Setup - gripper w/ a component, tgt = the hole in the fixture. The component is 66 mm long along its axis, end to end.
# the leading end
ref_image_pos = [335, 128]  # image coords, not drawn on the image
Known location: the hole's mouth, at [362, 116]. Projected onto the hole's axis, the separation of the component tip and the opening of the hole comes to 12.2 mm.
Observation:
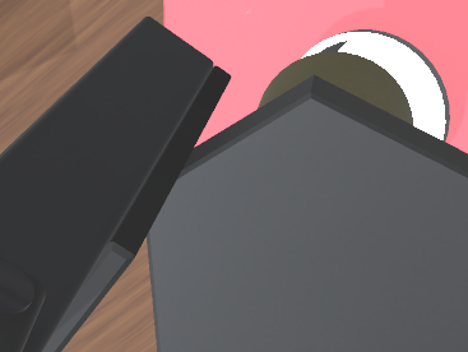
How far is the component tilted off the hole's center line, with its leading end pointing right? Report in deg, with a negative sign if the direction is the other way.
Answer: -16

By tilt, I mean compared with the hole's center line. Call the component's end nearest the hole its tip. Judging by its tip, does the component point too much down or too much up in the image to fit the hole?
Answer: up

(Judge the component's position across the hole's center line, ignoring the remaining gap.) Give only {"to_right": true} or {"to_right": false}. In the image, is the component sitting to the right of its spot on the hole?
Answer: {"to_right": false}

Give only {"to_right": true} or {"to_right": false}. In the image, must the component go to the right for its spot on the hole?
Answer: {"to_right": true}

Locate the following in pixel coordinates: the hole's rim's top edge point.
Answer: [361, 39]

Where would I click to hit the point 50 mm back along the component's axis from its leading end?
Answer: [325, 230]

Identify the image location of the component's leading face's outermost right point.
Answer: [413, 125]

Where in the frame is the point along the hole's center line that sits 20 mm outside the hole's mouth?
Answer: [327, 138]

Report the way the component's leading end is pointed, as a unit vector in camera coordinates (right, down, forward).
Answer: [-0.11, -0.26, 0.96]

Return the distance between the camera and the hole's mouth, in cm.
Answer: 20.6 cm

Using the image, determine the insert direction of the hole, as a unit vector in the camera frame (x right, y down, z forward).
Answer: [0.17, -0.20, 0.96]

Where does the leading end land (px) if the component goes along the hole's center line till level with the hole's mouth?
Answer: [356, 115]
